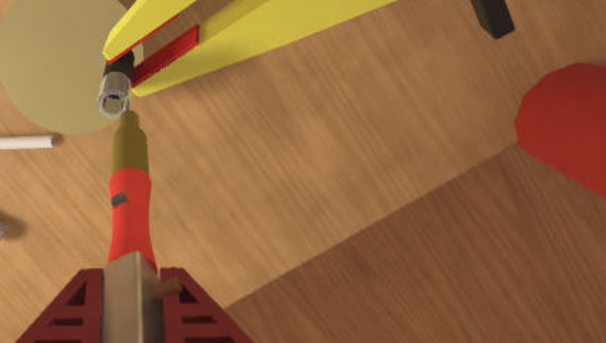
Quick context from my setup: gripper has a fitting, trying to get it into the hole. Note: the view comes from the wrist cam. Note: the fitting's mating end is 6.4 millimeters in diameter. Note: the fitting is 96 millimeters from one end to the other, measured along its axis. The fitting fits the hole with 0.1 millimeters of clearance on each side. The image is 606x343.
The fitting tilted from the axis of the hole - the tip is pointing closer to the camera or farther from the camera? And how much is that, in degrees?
0.3° closer

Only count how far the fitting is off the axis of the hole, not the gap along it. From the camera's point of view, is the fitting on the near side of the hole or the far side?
The far side.
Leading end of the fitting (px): (129, 118)
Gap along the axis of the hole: 0.3 mm
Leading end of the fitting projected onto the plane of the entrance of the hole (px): (129, 118)
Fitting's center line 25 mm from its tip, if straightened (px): (124, 158)
